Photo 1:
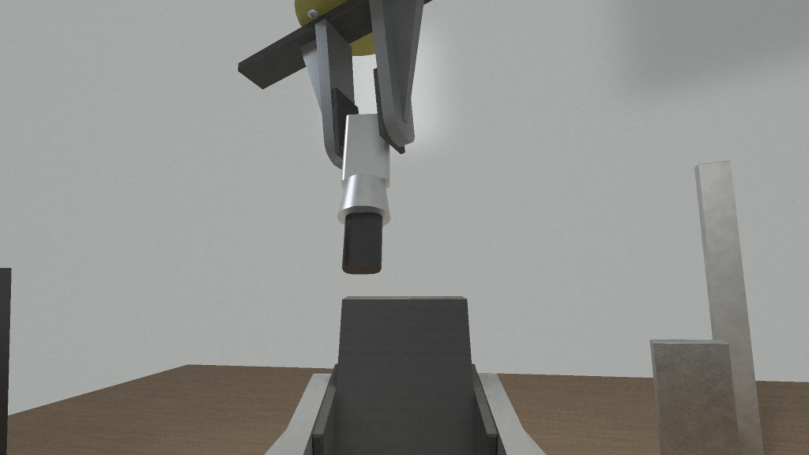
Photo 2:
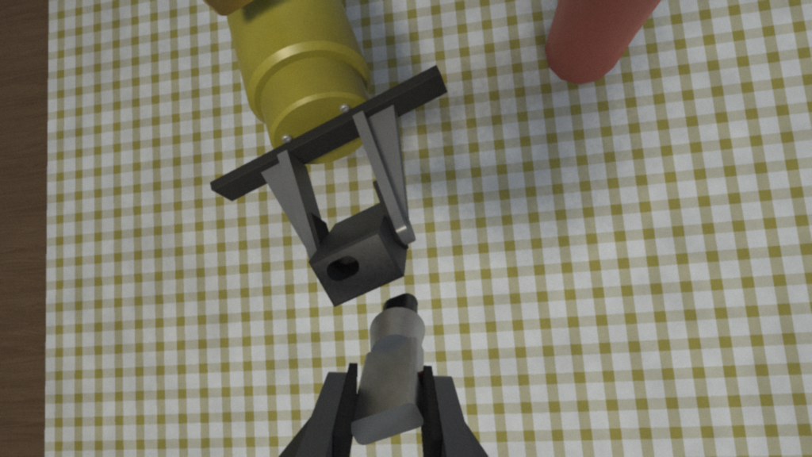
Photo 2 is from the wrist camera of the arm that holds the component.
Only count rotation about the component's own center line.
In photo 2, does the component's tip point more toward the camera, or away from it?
away
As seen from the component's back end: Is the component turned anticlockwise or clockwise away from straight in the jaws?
anticlockwise
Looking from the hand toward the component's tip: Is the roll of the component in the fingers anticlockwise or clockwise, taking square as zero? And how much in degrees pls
25.9 degrees anticlockwise
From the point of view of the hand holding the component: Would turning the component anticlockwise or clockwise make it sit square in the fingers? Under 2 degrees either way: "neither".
clockwise
